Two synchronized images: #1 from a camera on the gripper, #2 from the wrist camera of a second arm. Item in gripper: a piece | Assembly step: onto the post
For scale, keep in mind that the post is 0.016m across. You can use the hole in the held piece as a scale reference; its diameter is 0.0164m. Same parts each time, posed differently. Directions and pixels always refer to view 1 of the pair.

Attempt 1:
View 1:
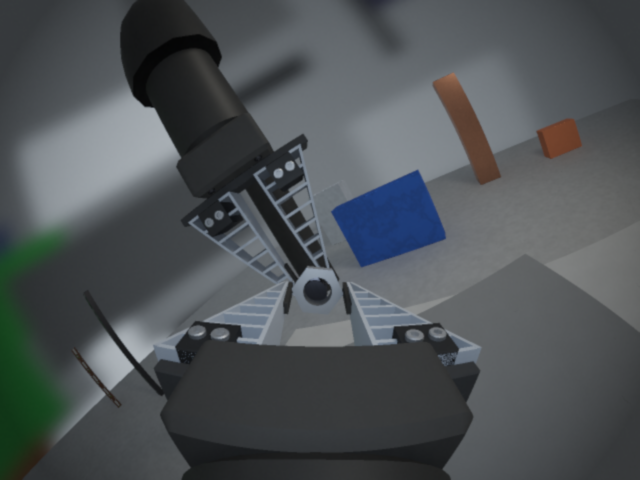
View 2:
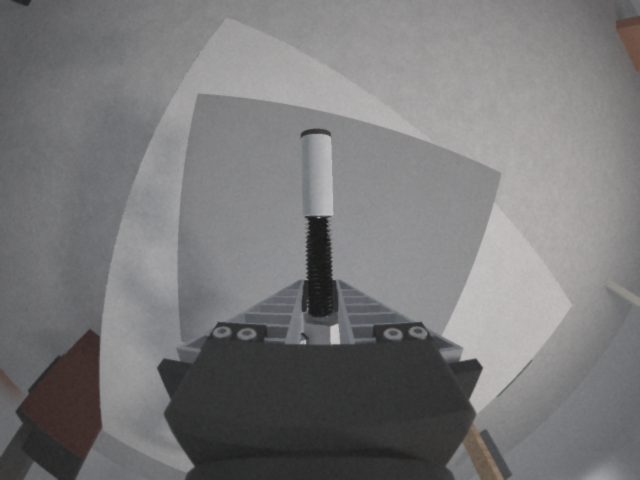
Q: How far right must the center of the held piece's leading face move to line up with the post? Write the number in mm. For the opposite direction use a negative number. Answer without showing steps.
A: -1.6
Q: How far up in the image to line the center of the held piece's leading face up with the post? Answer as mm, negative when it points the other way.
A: -3.1
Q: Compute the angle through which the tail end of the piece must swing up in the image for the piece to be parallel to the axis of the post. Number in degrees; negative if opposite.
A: 0.6
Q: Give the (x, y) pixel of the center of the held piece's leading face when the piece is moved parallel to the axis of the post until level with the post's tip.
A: [317, 287]

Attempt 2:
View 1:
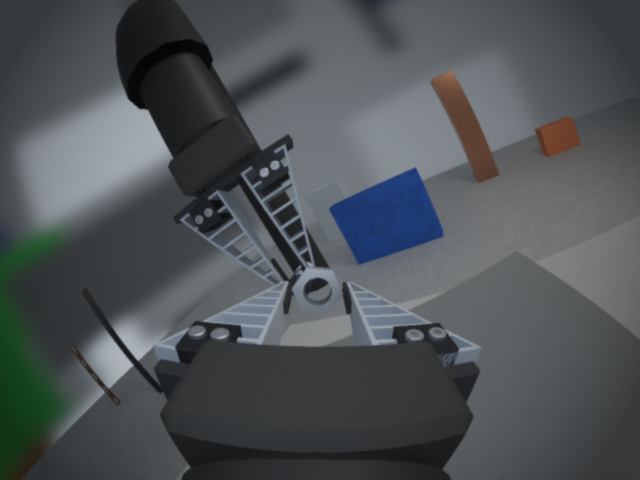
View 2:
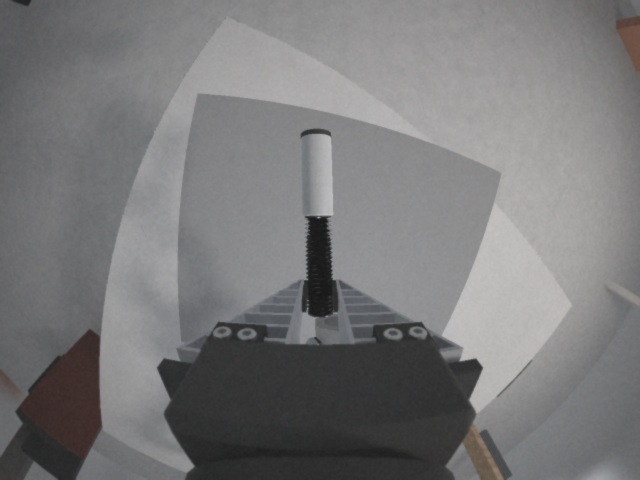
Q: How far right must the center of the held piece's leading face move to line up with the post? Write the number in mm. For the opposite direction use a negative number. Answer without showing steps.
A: -11.6
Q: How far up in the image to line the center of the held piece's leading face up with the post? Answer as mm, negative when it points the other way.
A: -0.5
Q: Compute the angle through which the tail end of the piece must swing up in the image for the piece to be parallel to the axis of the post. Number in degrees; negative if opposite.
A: 0.1
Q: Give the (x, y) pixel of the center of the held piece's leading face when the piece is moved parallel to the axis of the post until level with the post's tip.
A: [317, 285]

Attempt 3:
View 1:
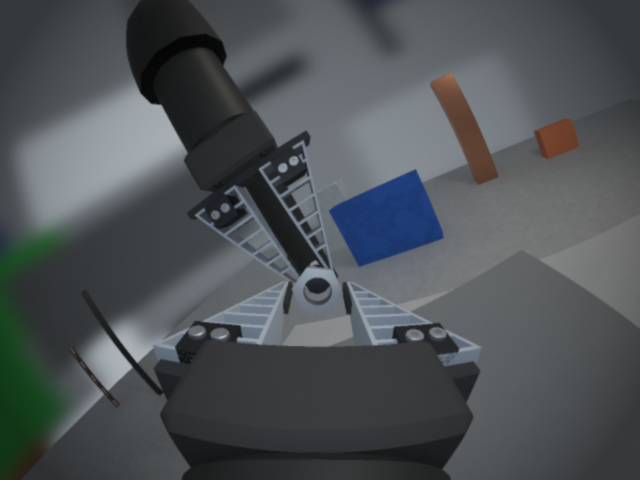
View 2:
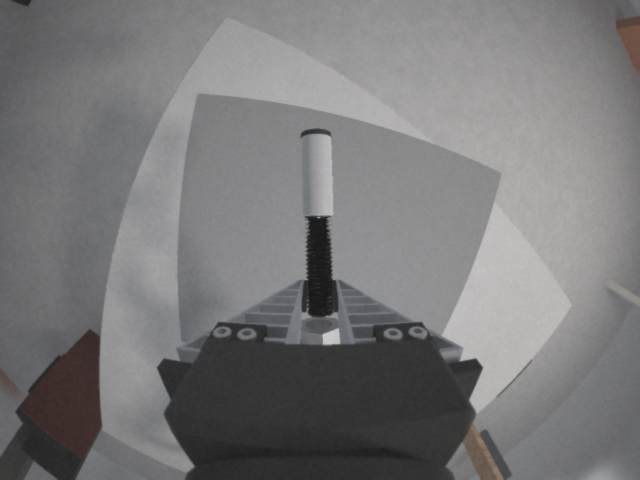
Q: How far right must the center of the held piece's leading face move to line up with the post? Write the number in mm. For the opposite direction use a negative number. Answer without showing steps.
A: 0.0
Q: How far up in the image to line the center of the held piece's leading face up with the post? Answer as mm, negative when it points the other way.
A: 2.4
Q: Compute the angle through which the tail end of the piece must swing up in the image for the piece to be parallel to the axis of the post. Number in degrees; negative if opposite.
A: -0.7
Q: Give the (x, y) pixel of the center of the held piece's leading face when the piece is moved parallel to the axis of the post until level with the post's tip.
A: [317, 286]

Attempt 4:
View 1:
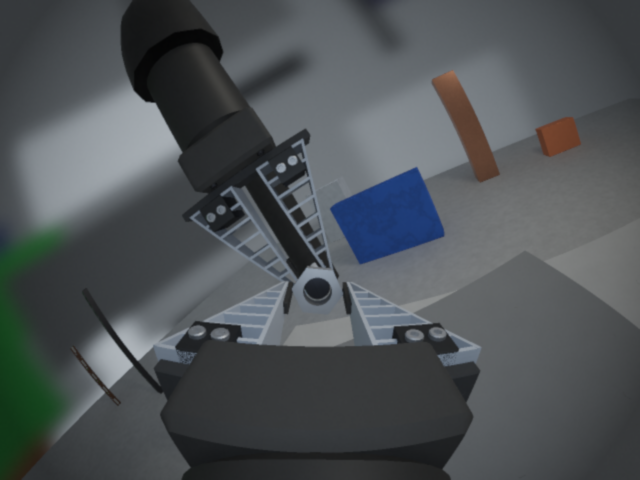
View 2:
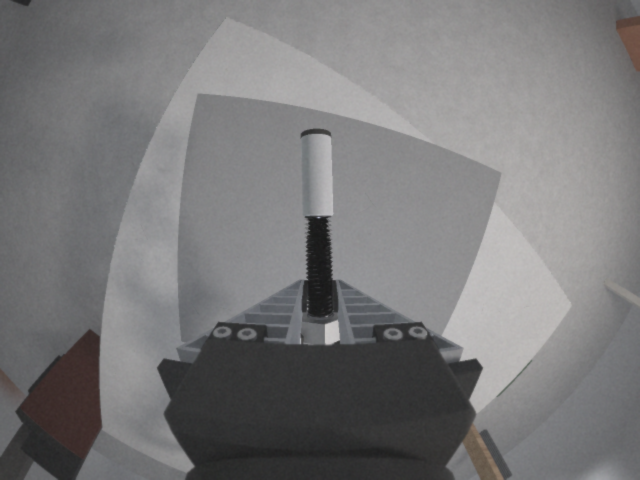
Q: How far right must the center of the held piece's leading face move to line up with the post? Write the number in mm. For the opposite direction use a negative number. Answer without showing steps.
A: 0.0
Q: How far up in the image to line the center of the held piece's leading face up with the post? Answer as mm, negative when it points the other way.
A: 0.0
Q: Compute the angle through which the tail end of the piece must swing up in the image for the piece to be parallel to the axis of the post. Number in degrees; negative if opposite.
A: 0.0
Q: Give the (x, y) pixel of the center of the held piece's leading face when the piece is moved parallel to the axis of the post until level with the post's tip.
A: [317, 287]
